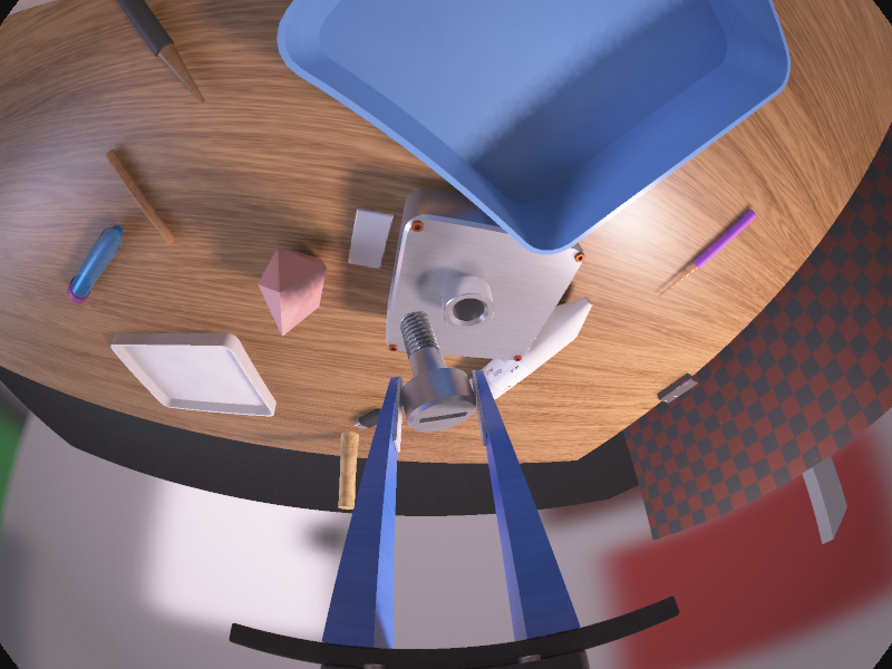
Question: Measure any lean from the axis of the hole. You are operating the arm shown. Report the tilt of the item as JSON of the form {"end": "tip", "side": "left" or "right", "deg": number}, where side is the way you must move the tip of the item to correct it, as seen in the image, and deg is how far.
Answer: {"end": "tip", "side": "right", "deg": 12}

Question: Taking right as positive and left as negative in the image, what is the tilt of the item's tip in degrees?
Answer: -12°

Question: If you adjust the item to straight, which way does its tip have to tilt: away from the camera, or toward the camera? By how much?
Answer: Away from the camera, 2 degrees

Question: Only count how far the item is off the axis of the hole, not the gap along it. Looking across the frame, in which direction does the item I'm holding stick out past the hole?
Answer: To the left.

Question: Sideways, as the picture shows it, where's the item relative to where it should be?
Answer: Too far left
